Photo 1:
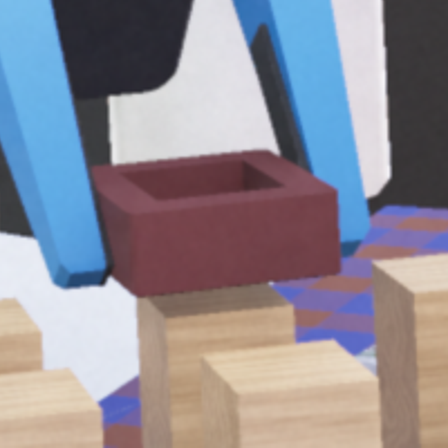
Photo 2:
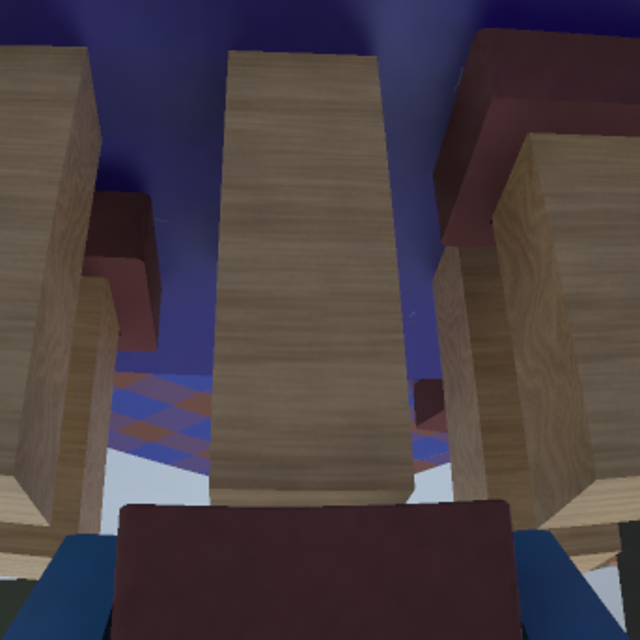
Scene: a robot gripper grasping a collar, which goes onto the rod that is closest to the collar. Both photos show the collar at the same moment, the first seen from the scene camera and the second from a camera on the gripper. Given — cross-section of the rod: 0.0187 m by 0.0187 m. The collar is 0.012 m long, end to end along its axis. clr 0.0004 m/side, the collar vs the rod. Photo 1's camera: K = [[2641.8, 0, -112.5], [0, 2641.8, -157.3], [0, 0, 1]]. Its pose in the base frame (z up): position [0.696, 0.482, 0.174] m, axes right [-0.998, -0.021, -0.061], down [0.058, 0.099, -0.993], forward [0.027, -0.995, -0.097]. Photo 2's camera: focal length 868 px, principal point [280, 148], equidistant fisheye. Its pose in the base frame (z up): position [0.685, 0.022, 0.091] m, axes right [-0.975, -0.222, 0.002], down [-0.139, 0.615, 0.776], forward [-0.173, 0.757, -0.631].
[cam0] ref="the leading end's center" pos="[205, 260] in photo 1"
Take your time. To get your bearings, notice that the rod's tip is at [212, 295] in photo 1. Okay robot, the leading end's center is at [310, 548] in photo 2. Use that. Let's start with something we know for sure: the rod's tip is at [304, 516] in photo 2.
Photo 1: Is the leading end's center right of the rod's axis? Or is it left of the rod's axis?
Left
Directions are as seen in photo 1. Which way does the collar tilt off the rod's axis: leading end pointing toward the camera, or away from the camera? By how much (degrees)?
0 degrees
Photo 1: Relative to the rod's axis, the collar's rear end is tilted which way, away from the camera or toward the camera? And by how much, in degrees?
0 degrees
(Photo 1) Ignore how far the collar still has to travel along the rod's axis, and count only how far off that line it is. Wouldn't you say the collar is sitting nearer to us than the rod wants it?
No
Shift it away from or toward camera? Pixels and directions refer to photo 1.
Toward
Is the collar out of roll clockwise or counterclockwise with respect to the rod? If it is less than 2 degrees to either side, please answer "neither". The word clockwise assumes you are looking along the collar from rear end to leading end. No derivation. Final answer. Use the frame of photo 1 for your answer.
Counterclockwise
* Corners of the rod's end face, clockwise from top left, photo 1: [134, 285], [256, 273], [293, 305], [166, 318]
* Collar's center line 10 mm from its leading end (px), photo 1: [201, 193]
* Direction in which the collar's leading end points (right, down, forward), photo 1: [0.06, 0.99, 0.10]
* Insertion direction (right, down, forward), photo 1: [0.06, 0.99, 0.10]
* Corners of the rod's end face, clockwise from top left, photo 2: [208, 488], [415, 489], [382, 536], [212, 536]
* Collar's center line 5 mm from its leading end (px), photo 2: [311, 599]
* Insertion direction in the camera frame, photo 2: [0.00, -0.78, 0.63]
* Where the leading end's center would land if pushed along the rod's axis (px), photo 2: [309, 506]
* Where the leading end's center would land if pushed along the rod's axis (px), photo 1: [206, 288]
